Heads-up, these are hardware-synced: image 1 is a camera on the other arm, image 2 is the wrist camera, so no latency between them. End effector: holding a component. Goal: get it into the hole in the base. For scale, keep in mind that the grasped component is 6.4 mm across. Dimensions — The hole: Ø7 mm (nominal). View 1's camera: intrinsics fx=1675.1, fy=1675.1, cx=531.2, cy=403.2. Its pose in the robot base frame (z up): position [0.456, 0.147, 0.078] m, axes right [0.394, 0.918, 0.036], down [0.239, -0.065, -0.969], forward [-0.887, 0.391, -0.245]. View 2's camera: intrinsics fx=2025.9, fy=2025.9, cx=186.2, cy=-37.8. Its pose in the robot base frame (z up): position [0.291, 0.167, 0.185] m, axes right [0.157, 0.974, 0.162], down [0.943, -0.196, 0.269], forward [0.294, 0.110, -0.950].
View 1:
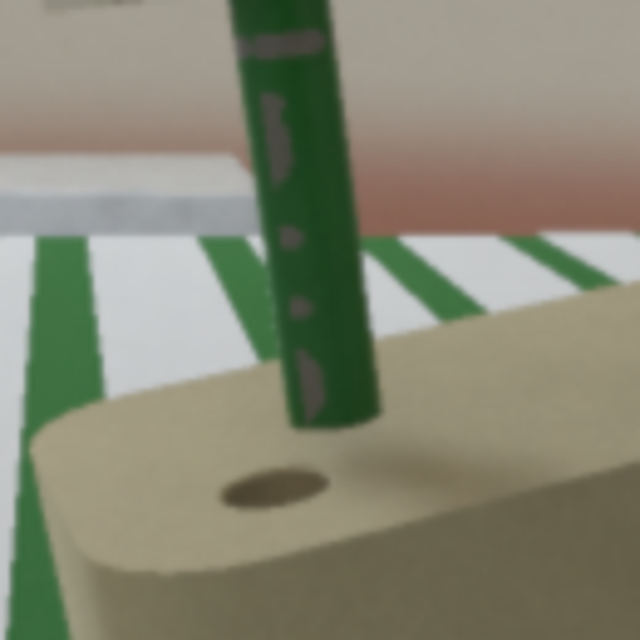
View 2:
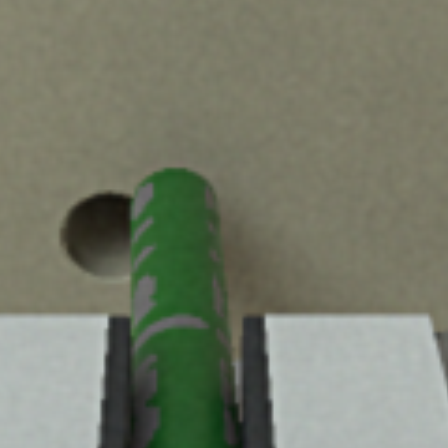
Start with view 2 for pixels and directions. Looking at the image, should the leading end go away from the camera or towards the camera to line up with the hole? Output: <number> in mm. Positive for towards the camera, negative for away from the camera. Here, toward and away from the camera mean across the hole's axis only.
-3.9

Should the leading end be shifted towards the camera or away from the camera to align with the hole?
Away

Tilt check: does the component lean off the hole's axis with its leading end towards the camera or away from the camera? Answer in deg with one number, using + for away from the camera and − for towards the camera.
1

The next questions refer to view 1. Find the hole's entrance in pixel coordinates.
[276, 486]

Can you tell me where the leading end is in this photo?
[335, 416]

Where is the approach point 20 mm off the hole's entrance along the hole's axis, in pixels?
[223, 183]

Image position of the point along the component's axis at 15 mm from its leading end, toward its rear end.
[305, 195]

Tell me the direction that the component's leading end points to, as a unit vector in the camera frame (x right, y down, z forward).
[0.10, 0.95, 0.28]

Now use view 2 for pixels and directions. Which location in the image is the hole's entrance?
[110, 237]

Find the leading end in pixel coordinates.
[174, 208]

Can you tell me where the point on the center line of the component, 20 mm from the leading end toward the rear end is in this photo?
[180, 332]

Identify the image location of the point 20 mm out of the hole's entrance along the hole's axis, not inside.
[99, 368]

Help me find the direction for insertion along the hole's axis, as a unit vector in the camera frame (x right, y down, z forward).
[0.00, -0.30, 0.95]

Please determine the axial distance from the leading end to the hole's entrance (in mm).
2.8

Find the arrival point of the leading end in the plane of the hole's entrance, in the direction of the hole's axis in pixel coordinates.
[174, 192]

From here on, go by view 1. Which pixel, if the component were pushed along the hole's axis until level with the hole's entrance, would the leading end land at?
[342, 455]

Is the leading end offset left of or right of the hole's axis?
Right

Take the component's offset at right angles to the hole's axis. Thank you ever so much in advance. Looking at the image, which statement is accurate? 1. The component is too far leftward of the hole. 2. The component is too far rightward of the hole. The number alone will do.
2

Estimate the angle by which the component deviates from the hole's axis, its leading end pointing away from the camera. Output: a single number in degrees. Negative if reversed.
-1
